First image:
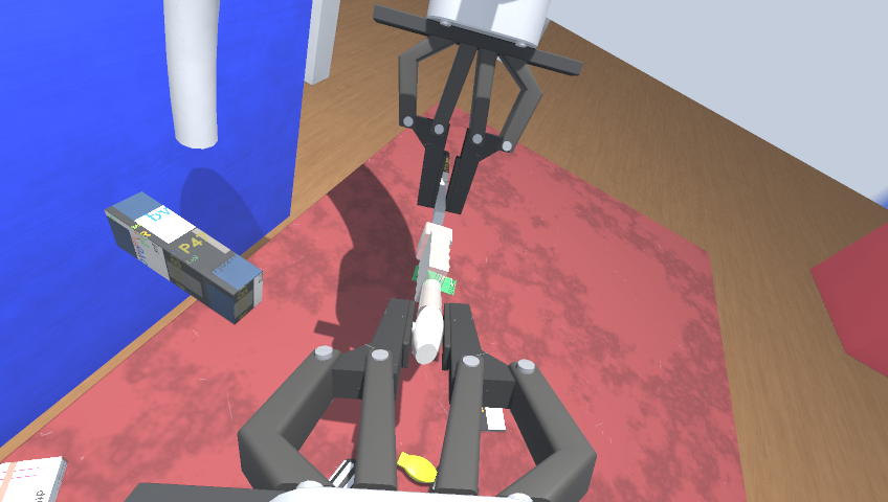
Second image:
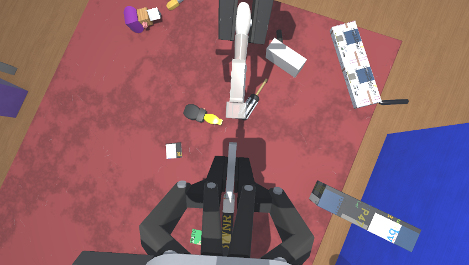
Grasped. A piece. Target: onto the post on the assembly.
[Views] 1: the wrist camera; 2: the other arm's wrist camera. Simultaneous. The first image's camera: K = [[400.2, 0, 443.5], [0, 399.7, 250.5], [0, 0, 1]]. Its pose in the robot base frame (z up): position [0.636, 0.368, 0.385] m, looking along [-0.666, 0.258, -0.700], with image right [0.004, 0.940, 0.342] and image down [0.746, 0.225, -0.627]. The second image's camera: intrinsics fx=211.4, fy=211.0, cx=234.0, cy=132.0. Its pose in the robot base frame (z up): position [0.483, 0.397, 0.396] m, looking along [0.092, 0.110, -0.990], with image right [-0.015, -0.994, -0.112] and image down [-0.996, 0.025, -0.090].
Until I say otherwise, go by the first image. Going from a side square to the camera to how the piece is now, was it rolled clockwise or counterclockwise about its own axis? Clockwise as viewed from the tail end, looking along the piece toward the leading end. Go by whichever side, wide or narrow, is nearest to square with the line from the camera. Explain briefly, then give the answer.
Across its leading end, its midline runs from [421, 233] to [447, 241]
Square to the camera, that would run from [421, 236] to [448, 238]
So it's rolled about 15° clockwise
Final answer: clockwise
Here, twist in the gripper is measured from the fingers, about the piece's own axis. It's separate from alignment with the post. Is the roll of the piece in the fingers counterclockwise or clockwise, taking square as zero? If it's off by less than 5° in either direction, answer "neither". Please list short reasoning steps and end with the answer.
Across its leading end, its midline runs from [421, 233] to [447, 241]
Square in the fingers, that would run from [421, 236] to [448, 238]
So it's rolled about 15° clockwise
Final answer: clockwise
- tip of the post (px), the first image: [438, 218]
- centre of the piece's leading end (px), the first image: [434, 237]
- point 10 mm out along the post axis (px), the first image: [437, 228]
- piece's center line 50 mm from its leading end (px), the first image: [429, 310]
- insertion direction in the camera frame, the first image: [0.02, -0.56, 0.83]
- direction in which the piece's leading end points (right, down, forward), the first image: [0.02, -0.56, 0.83]
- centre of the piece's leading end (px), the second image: [236, 117]
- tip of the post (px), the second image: [232, 143]
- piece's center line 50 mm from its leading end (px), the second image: [241, 40]
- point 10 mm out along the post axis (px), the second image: [233, 128]
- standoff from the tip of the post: 17.5 mm
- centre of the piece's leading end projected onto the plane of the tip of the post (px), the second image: [234, 143]
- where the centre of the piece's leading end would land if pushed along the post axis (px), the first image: [436, 219]
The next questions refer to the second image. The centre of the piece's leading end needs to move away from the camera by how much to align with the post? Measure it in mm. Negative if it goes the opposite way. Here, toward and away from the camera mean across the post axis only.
-0.7
